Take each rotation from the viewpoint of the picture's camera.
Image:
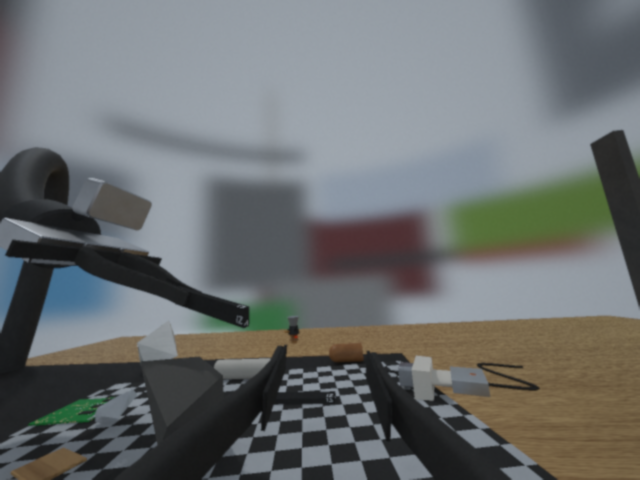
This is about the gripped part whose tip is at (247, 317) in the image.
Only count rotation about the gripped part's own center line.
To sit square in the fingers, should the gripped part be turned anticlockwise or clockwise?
Clockwise

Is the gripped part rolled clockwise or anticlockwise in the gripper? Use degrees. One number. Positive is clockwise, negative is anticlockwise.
-15
